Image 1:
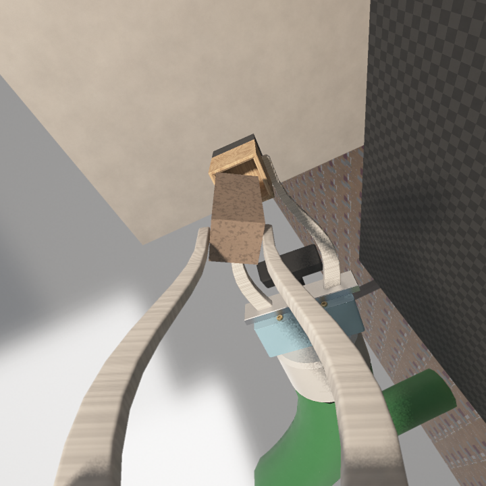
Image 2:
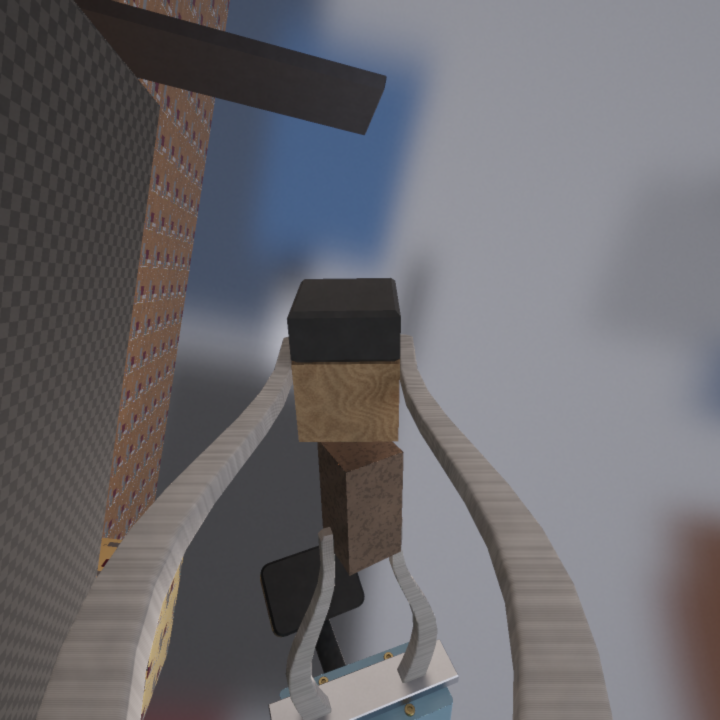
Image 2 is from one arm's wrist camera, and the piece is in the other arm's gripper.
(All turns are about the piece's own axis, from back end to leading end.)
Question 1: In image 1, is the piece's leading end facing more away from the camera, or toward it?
away
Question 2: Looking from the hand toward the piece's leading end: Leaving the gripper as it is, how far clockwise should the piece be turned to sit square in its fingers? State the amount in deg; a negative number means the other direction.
-10
